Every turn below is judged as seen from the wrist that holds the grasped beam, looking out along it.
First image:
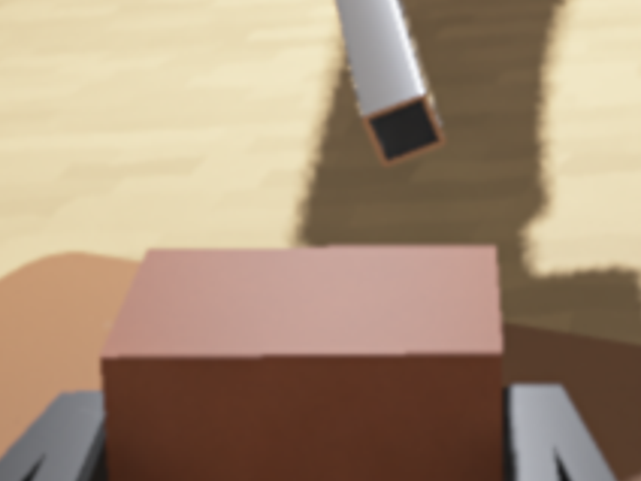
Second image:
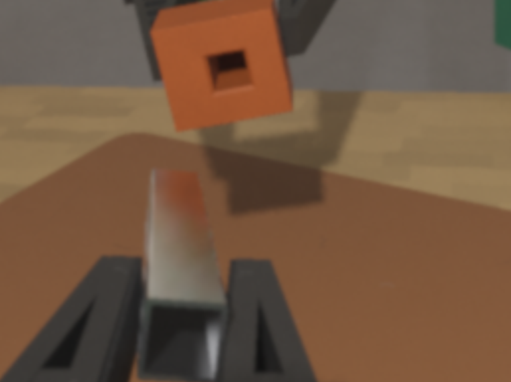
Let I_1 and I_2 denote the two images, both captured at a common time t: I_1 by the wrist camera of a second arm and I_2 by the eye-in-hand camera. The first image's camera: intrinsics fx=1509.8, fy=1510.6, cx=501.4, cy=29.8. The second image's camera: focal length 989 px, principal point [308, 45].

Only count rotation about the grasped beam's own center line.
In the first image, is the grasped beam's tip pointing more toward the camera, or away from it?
Toward

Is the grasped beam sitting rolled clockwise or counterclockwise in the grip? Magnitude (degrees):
Clockwise, 5.4°

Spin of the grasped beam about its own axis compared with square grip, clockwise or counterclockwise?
Clockwise
